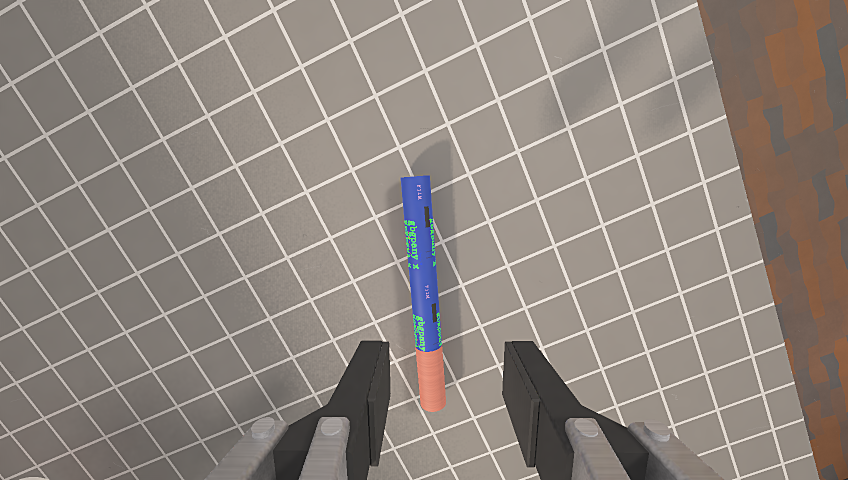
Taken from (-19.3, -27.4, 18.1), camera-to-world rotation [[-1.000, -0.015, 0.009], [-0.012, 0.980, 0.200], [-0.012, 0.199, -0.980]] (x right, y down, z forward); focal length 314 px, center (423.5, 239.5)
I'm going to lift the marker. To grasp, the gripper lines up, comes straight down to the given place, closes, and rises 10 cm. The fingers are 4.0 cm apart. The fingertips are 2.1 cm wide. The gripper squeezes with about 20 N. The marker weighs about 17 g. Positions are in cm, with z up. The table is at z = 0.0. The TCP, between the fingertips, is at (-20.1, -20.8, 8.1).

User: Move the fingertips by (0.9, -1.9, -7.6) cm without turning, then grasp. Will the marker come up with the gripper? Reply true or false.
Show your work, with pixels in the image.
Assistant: Open fingertips: (389, 259) and (458, 259)
Their height above the table: 0.6 cm
Way in: clear.
The fingers overlap it by 1.0 cm from their tips.
Width at the pads: 1.6 cm
Once gripped, the pads press on it head-on.
Weight: about 17 g
Center of mass: (424, 298), 2.3 cm horizontally from the middle of where it's gripped
The pads can hold that.
Answer: true
